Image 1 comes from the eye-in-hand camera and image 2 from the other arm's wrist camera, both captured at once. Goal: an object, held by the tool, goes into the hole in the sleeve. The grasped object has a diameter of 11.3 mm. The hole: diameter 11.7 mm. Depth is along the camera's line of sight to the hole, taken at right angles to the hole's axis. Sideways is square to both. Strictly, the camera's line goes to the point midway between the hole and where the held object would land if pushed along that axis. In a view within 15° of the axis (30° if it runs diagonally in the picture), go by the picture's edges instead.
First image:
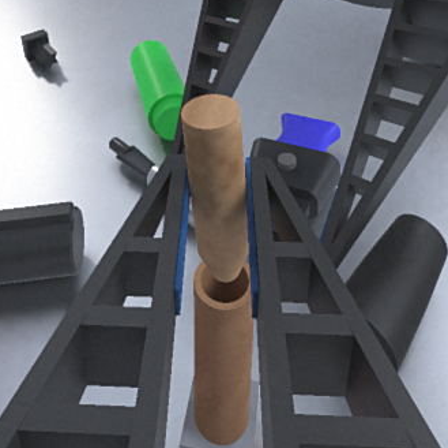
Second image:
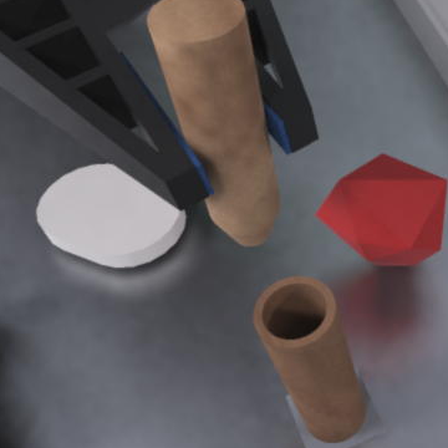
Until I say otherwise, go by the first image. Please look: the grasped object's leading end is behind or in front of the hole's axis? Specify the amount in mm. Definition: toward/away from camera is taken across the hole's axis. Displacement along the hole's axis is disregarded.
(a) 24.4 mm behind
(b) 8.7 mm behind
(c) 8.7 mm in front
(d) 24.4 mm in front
c
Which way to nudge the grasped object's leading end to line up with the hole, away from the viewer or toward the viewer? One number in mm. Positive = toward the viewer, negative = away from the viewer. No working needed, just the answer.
-8.7
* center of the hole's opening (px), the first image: (224, 279)
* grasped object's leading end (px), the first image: (226, 269)
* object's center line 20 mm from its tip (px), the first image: (218, 193)
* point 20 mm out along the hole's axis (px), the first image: (226, 213)
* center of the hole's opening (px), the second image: (294, 310)
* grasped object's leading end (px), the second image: (252, 232)
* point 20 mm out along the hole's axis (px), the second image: (267, 242)
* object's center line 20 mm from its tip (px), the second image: (228, 141)
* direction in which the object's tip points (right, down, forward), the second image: [0.01, 0.60, 0.80]
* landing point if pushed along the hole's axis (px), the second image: (271, 278)
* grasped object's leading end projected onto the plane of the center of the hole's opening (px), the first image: (225, 315)
